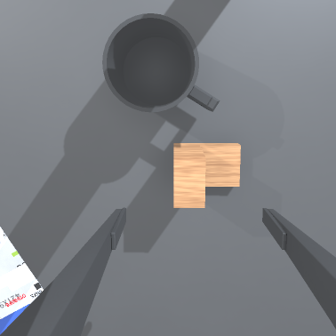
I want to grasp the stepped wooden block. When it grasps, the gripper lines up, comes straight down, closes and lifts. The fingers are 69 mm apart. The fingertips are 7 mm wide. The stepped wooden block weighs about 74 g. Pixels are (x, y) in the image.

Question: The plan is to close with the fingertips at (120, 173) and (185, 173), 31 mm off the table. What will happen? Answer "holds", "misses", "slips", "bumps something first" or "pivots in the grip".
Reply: bumps something first
